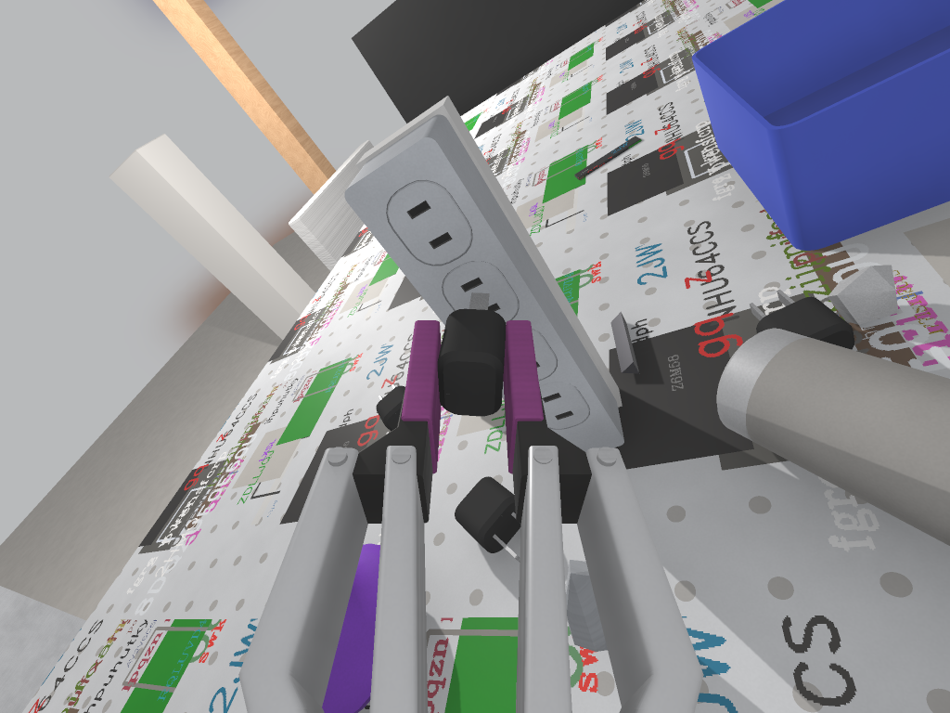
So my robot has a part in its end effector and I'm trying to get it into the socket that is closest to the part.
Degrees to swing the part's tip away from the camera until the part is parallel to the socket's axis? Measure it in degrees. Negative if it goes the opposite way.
0
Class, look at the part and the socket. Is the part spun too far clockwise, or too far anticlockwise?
clockwise
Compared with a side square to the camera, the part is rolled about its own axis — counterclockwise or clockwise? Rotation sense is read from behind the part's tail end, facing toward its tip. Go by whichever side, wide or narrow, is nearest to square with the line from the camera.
Counterclockwise
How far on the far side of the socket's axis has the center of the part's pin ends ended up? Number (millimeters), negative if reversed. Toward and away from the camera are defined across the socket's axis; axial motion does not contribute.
1.8
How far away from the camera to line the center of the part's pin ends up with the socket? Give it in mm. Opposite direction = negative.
-1.8
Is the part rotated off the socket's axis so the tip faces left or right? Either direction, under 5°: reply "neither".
neither
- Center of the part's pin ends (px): (480, 308)
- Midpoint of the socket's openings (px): (480, 297)
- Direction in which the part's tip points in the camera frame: [0.08, -0.65, 0.75]
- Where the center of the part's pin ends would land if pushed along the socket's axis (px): (481, 301)
